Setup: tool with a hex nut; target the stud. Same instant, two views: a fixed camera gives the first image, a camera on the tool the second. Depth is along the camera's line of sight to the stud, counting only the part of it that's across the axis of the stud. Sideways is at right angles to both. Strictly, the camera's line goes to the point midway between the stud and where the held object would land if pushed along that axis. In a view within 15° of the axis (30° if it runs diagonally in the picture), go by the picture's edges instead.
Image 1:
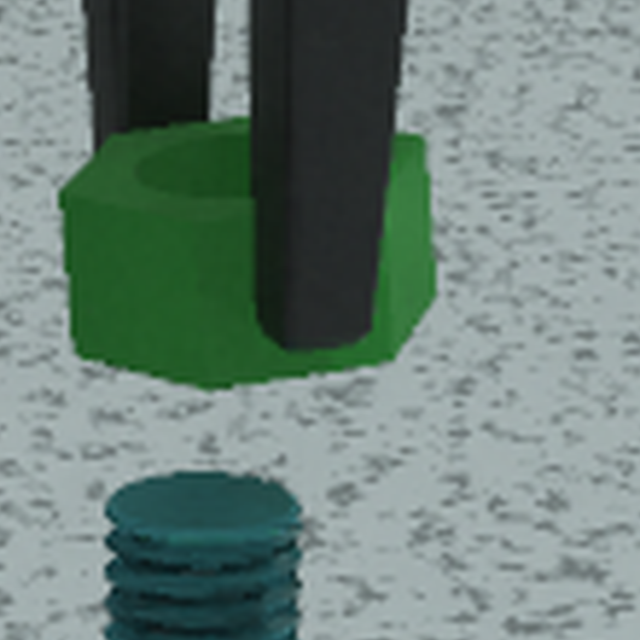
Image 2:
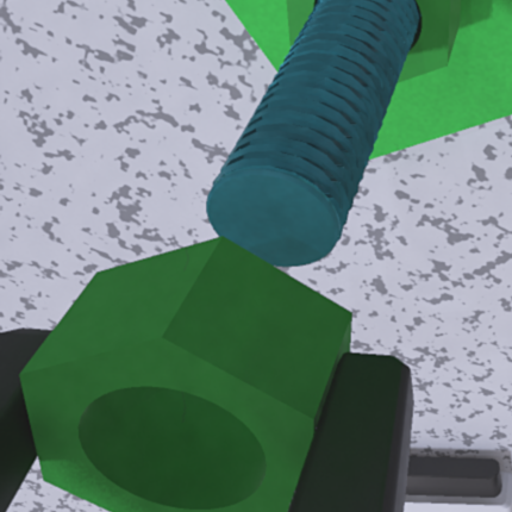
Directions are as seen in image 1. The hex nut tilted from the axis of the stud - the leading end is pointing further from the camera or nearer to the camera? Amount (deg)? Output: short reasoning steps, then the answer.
If it were straight, the hex nut would be seen about 73° from end-on
It's seen about 71° from end-on
Its tail end leans 73 - 71 = 2° nearer to the camera, so its leading end points further from the camera
Answer: further, 2°

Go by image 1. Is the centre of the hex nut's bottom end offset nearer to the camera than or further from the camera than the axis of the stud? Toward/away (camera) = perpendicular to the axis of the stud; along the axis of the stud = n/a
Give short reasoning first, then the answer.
Image 1: leading end at [256, 330], stud at [204, 499]
Image 2: leading end at [229, 341], stud at [271, 223]
Let g be the gap along the axis, d the offset away from image 1's camera, and s the offset to the right in image 1
s ≈ 3.0 mm
In image 1 it looks 10.0 mm out along the axis: 0.95 g + 0.32 d = 10.0
In image 2 it looks 0.9 mm across the axis (right is positive): 1.0 d + 0.07 s = 0.9
Solving: g = 10.3 mm, d = 0.7 mm
Answer: further

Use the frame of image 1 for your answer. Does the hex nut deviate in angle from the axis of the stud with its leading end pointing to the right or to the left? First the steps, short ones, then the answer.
Leading end at [256, 330]
10 mm back along its center line: [244, 167]
If it were straight, that would be at [258, 165]
The difference has a component of 14.6 px to the left
At about 17.25 px/mm, that's 14.6 / 17.25 = 0.8 mm
Its tail end leans asin(0.8 / 10) = 5° that way, so its leading end points to the right
Answer: right

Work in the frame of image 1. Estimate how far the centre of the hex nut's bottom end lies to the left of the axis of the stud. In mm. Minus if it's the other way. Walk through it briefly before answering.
Leading end at [256, 330], stud at [204, 499]
Gap along the axis ≈ 10.3 mm
Pushed straight on, it lands at [254, 496]
Its miss has a component of 50.5 px to the right
Scale that way ≈ 16.93 px/mm
Offset = 50.5 / 16.93 = 3.0 mm
Answer: -3.0
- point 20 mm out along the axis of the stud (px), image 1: [207, 172]
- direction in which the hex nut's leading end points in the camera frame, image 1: [0.08, 0.94, 0.32]
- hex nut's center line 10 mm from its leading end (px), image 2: [174, 448]
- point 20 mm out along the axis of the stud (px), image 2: [175, 428]
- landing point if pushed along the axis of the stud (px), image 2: [271, 247]

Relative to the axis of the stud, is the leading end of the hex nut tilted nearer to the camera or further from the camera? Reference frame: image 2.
further

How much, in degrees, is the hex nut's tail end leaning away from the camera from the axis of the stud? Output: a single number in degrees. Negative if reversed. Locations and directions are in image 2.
-5
